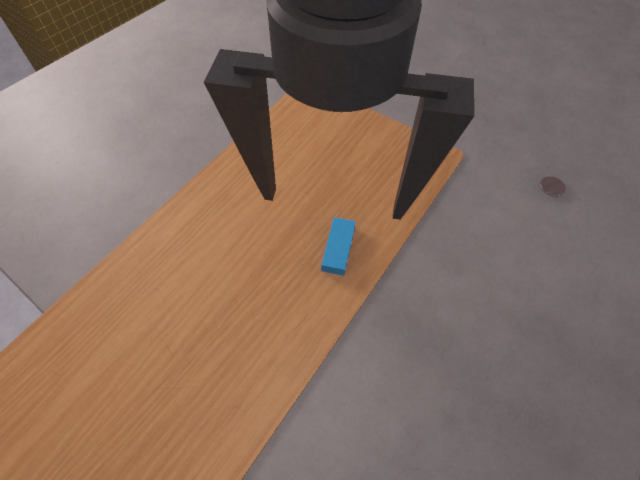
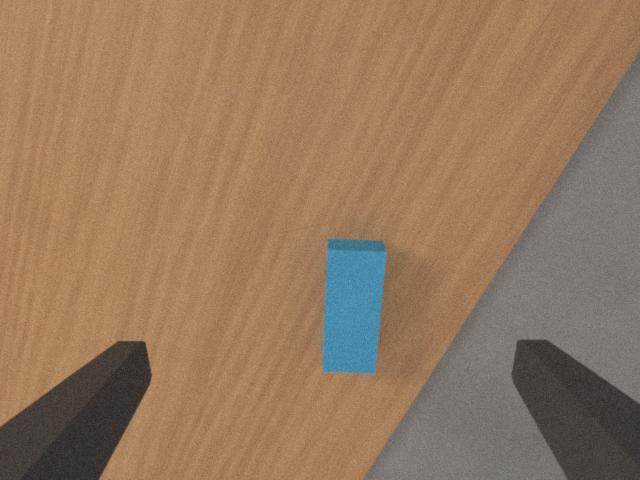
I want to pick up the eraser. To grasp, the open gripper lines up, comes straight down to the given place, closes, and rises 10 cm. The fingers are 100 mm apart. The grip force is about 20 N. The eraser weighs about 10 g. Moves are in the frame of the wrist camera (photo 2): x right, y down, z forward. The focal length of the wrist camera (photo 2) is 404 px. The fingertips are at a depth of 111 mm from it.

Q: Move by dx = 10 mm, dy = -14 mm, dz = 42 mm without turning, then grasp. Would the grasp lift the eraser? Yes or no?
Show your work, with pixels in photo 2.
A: Open fingertips: (222, 288) and (486, 286)
Their height above the table: 7 mm
Way in: clear.
The fingers overlap it by 4 mm from their tips.
Width at the pads: 21 mm
Once gripped, the pads press on it head-on.
Weight: about 10 g
Center of mass: (351, 307), 10 mm horizontally from the middle of where it's gripped
The pads can hold that.
Answer: Yes

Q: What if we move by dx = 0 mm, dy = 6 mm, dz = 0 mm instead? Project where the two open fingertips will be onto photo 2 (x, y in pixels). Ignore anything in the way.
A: (148, 382) and (514, 381)

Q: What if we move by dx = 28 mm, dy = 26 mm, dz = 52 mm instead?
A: (272, 385) and (521, 384)

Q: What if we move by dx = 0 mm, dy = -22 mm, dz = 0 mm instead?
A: (148, 280) and (514, 278)

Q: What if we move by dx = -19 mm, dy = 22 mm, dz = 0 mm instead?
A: (79, 438) and (443, 439)

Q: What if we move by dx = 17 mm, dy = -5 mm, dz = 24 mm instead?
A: (229, 323) and (530, 321)

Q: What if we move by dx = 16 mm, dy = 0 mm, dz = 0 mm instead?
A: (205, 360) and (571, 359)
